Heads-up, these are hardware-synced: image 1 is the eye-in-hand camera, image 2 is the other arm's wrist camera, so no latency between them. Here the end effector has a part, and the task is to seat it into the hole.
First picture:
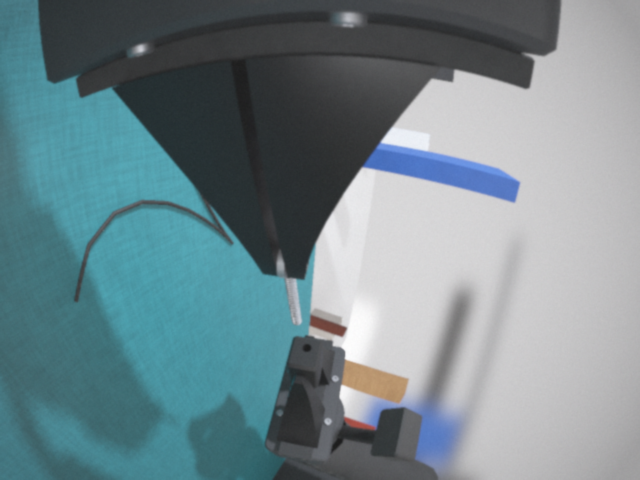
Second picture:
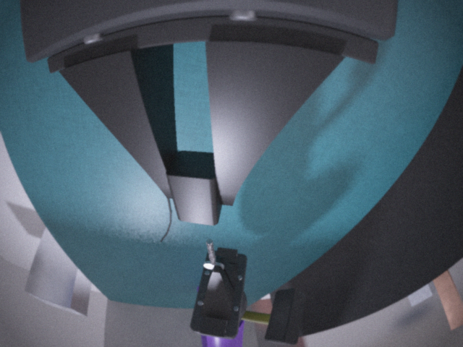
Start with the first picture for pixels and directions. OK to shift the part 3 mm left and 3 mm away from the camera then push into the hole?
No. That move goes the wrong way. Shift the part 3 mm right and 3 mm away from the camera. Then slide it straight in.

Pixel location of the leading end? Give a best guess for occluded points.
(296, 321)

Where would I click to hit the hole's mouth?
(306, 347)

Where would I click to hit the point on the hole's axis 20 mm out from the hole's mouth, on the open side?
(305, 327)

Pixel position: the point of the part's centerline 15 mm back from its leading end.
(293, 299)

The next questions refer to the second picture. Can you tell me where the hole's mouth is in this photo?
(195, 211)

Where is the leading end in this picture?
(209, 241)

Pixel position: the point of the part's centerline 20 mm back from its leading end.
(212, 256)

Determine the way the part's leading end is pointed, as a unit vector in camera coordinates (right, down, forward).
[0.00, -0.75, -0.66]

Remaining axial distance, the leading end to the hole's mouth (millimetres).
29 mm

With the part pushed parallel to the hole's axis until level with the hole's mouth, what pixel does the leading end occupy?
(205, 208)

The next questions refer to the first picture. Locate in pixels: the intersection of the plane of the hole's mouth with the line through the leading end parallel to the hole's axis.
(300, 353)
